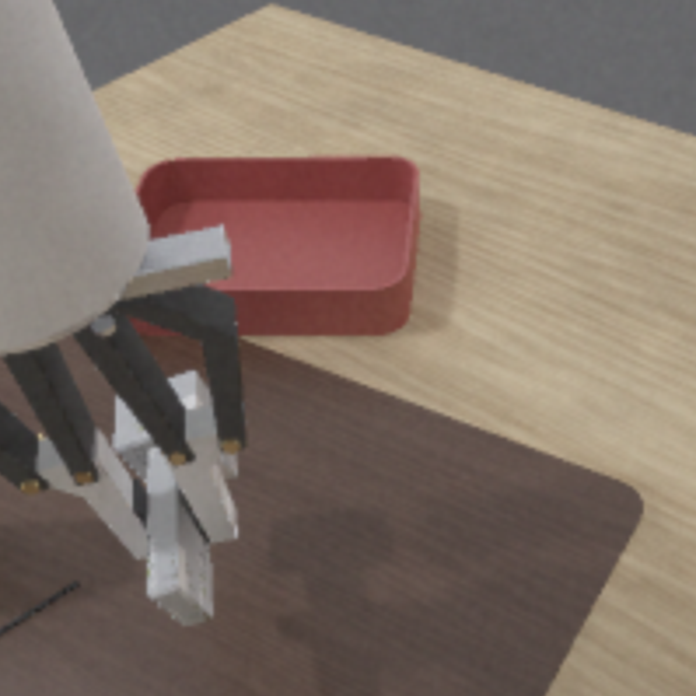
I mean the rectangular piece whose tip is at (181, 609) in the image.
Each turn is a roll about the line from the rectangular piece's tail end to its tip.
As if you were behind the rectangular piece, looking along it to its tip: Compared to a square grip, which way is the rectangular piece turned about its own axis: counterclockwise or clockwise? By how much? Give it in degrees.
clockwise, 9°
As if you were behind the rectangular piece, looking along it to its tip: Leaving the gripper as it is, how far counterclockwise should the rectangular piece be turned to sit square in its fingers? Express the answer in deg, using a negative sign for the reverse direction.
9
